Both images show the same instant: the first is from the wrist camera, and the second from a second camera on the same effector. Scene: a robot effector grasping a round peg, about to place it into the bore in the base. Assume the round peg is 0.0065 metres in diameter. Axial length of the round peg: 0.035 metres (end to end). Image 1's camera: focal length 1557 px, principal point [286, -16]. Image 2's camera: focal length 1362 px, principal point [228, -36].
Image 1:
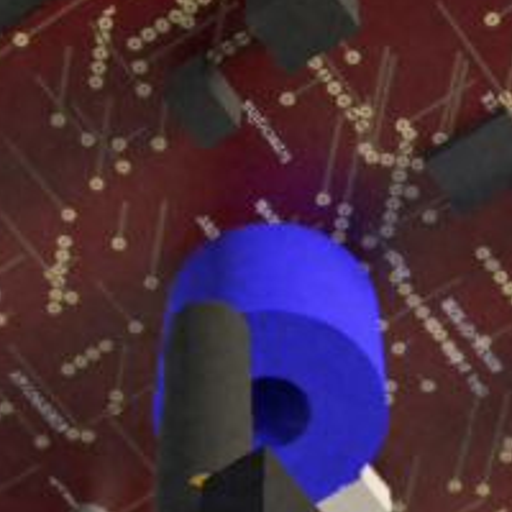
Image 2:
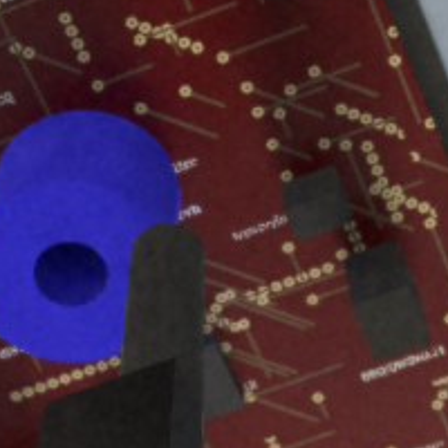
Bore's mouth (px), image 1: [269, 412]
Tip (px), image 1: [207, 335]
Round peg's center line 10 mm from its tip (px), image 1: [205, 409]
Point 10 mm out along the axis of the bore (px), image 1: [268, 491]
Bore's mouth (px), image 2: [70, 274]
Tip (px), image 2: [167, 254]
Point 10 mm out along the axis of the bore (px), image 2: [57, 339]
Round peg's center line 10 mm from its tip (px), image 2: [164, 324]
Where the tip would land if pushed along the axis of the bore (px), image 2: [168, 245]
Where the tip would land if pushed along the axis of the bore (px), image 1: [208, 325]
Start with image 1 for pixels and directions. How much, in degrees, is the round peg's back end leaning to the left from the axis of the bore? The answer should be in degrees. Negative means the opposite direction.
-2.0
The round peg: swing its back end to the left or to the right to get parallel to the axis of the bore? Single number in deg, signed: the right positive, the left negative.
-2.0
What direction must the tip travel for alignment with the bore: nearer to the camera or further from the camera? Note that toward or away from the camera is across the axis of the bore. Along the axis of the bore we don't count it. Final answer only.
Further
